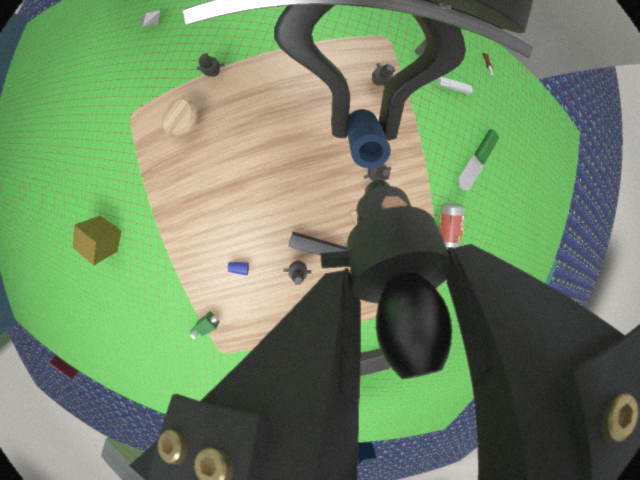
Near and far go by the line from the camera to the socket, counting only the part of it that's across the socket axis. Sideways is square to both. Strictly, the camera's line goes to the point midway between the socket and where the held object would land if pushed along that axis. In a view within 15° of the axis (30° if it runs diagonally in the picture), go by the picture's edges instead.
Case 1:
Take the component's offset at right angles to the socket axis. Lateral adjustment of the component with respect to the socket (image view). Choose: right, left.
Right
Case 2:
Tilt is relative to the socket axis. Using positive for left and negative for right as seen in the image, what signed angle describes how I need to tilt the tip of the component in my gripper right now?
-2°
